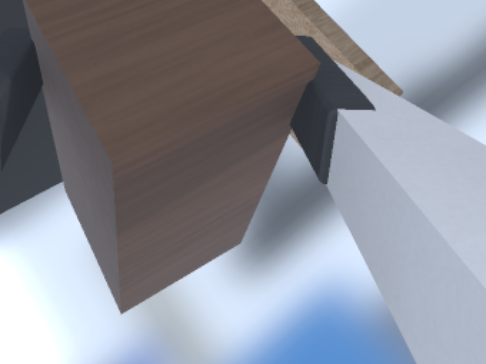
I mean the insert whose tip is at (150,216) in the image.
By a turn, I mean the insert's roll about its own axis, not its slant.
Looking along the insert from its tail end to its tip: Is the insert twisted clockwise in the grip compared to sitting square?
no
